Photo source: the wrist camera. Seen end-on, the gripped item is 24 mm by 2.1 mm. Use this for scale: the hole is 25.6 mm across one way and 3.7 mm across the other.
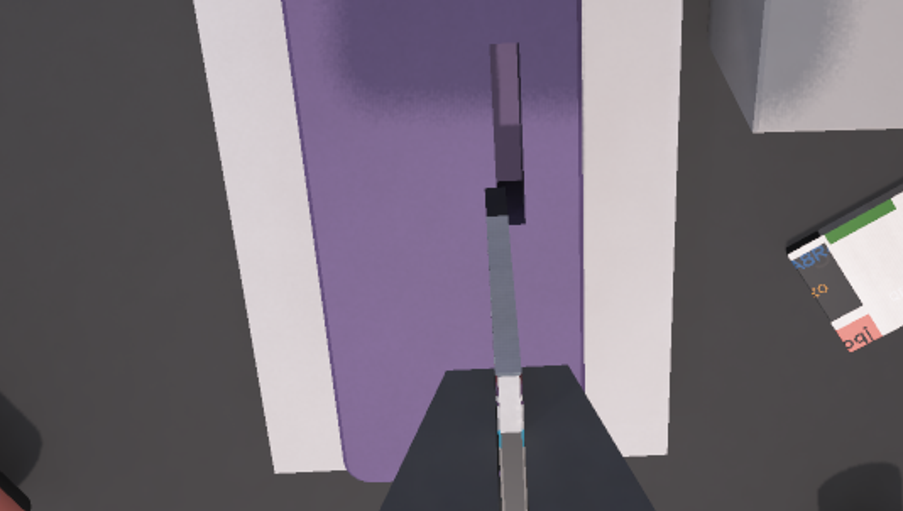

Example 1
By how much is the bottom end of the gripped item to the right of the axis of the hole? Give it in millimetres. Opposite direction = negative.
-2.0
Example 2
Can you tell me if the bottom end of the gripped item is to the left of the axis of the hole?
Yes
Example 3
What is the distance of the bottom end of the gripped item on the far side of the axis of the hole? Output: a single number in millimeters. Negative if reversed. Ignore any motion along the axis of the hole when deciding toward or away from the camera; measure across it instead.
3.3
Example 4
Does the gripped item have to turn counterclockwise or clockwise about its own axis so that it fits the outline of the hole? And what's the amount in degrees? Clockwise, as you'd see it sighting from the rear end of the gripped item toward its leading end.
0 deg
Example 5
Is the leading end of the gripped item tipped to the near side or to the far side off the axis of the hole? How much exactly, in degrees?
0 deg
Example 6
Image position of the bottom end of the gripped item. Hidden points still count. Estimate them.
x=499, y=286
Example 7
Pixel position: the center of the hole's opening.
x=508, y=137
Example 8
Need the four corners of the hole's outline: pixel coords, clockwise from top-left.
x=489, y=44, x=519, y=42, x=525, y=224, x=498, y=225
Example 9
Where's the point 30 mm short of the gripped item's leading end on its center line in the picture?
x=512, y=474
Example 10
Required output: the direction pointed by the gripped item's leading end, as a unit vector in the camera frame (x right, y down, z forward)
[-0.03, -0.48, 0.88]
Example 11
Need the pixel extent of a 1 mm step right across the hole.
7.8
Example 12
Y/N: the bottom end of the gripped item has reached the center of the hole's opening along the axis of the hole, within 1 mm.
No
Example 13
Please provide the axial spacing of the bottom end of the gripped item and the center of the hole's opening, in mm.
30.0 mm
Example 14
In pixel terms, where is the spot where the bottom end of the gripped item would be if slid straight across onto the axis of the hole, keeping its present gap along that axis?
x=517, y=258
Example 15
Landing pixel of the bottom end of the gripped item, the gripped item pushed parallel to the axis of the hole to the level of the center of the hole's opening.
x=493, y=161
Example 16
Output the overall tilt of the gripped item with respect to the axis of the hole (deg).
1 deg
